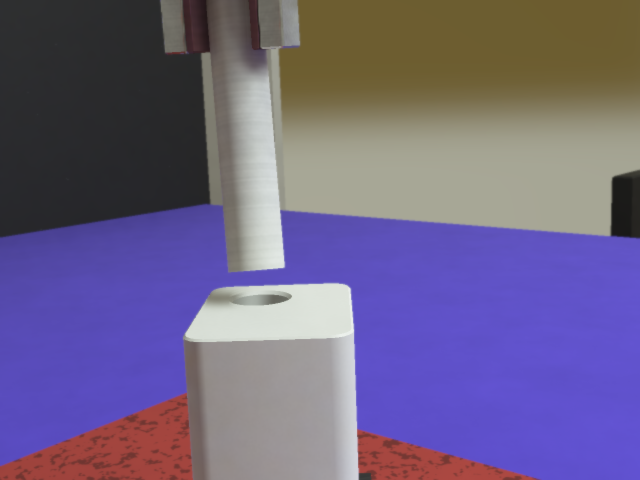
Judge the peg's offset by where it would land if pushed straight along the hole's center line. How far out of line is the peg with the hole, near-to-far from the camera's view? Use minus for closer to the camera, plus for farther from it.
-3.7 mm
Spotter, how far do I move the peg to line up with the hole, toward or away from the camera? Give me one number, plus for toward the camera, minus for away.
-3.7 mm
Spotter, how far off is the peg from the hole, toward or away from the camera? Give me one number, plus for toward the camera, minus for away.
+3.7 mm
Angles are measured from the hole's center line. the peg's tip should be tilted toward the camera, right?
no
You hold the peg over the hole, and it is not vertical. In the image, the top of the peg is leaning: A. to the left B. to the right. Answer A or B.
A
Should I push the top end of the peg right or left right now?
Right
